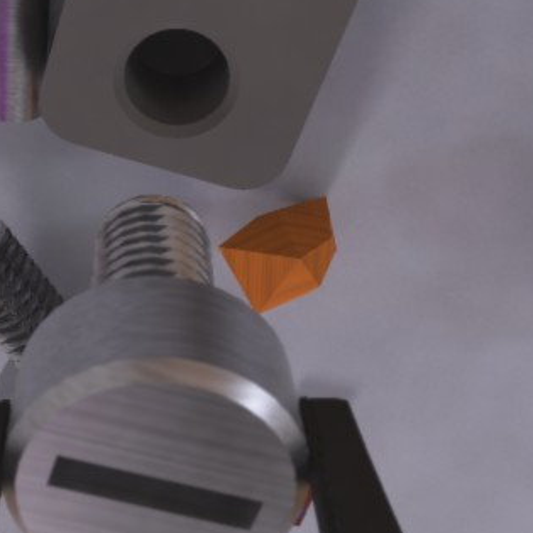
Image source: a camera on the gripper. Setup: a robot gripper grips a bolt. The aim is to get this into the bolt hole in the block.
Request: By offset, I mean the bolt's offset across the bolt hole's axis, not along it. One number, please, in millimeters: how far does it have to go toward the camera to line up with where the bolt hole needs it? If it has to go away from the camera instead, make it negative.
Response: +13.5 mm
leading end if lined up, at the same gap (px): (174, 174)
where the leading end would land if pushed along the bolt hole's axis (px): (158, 141)
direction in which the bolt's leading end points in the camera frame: [0.00, -0.44, 0.90]
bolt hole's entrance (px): (176, 82)
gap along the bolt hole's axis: 37.2 mm
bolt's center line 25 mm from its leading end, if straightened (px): (147, 334)
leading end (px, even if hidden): (152, 241)
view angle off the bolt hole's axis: 24 deg
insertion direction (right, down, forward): [0.04, -0.46, 0.88]
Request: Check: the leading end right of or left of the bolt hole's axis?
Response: left
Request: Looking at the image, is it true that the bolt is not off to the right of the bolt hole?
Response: Yes
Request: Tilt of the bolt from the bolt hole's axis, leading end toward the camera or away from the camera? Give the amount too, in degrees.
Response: 2 deg away
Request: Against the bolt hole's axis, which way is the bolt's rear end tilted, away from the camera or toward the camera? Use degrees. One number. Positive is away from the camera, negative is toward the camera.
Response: -2
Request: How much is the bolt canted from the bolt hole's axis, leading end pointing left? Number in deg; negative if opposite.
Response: +2
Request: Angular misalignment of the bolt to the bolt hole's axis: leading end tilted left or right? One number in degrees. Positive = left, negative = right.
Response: +2
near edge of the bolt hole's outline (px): (178, 32)
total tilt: 3 deg
